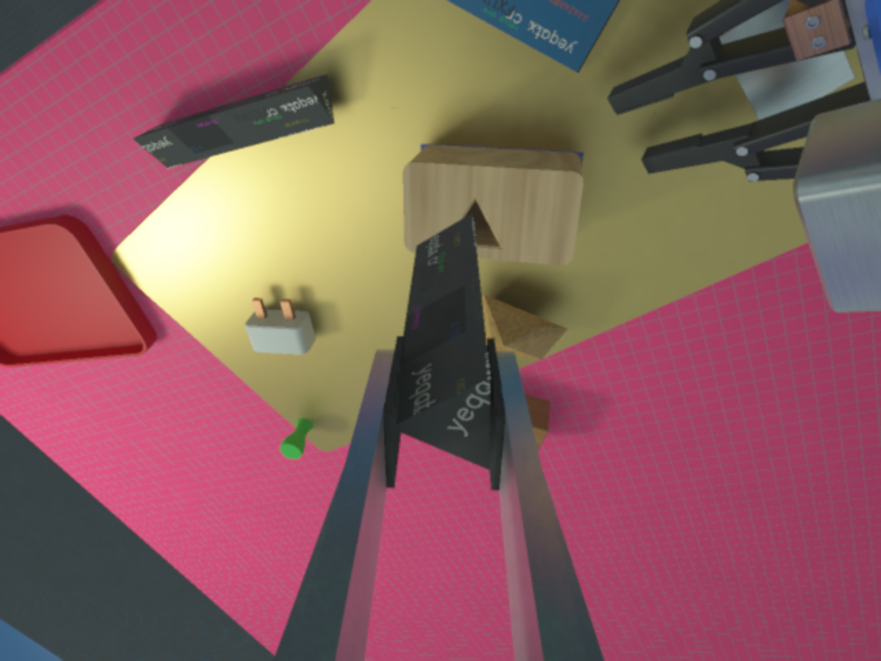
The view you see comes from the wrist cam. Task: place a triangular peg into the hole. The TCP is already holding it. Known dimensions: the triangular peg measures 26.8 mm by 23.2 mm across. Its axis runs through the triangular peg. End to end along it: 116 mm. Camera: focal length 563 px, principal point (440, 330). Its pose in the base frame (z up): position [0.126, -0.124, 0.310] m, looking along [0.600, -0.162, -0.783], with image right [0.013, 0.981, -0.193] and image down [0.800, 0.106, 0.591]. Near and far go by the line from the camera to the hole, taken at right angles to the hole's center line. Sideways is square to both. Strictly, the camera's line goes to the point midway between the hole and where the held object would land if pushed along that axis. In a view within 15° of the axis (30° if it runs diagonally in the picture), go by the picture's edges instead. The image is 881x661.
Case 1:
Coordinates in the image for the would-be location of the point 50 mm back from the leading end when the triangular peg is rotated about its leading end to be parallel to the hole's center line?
(428, 297)
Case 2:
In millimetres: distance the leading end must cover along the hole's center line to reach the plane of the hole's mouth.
63.2 mm
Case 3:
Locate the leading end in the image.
(454, 244)
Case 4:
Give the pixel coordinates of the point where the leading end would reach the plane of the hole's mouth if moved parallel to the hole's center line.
(475, 200)
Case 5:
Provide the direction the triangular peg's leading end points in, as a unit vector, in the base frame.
[0.13, -0.18, -0.98]
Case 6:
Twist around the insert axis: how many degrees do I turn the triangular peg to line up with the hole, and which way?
28°, counterclockwise
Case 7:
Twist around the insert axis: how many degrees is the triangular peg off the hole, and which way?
28°, clockwise
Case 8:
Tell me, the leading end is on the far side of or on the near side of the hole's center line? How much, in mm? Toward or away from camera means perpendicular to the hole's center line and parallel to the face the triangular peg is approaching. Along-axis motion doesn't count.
near side, 15.0 mm
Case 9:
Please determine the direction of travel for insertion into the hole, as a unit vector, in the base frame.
[0.12, 0.00, -0.99]
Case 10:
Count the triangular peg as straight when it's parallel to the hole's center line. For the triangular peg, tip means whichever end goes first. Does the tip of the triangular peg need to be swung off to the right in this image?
Yes.
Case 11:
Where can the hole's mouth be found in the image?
(474, 230)
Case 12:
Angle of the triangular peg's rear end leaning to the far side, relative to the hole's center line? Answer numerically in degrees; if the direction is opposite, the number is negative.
-4
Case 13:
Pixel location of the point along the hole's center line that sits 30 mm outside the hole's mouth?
(465, 251)
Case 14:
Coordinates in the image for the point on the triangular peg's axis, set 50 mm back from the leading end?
(454, 298)
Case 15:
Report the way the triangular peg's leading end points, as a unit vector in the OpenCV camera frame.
[0.02, -0.49, 0.87]
